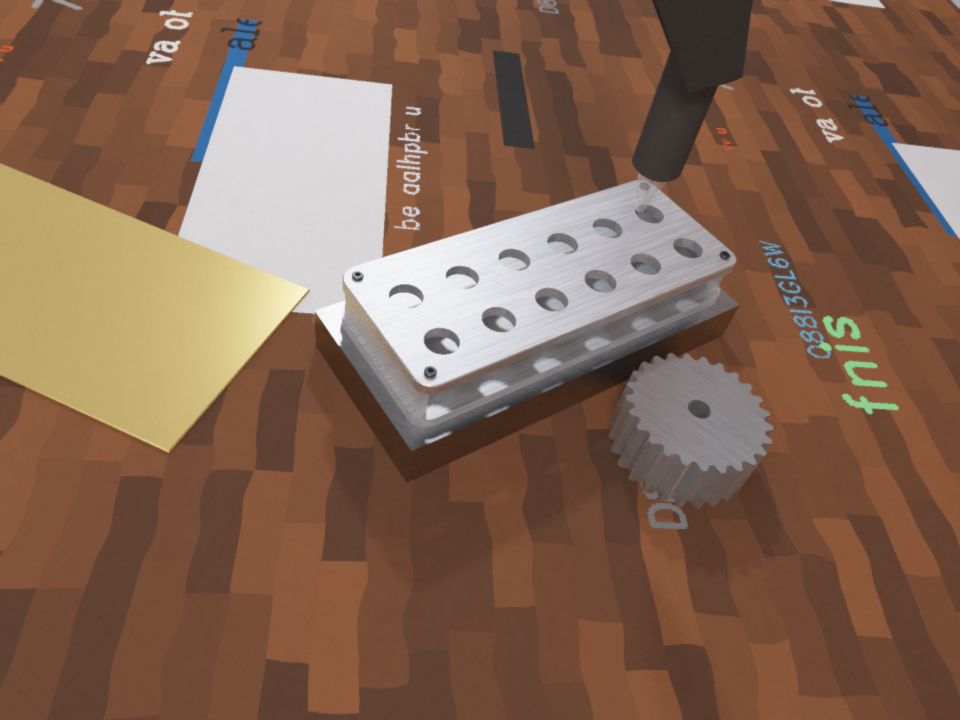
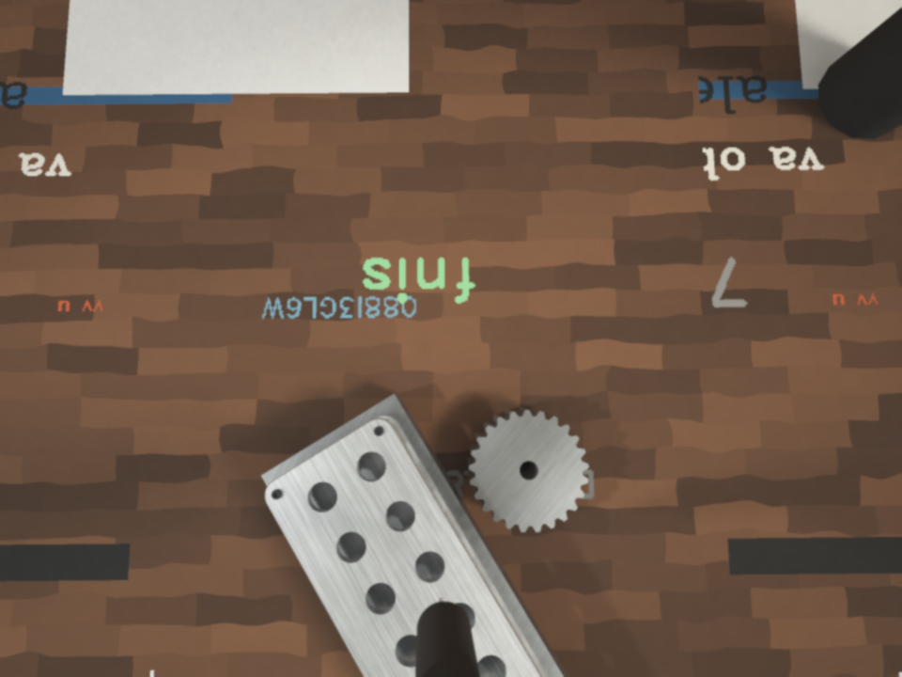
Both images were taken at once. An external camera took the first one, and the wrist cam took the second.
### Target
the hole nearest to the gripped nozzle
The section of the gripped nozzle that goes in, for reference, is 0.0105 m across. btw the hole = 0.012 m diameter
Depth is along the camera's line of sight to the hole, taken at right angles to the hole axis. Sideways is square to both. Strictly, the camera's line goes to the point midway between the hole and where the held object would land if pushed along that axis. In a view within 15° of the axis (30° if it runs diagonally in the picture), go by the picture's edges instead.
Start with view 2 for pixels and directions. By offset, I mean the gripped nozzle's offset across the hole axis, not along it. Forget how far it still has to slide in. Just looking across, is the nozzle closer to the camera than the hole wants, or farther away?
closer
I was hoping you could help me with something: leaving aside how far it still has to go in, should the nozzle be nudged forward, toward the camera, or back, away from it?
back
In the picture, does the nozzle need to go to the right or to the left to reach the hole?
It needs to go to the left.
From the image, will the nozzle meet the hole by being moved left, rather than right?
Yes
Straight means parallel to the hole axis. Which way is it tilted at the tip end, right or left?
left
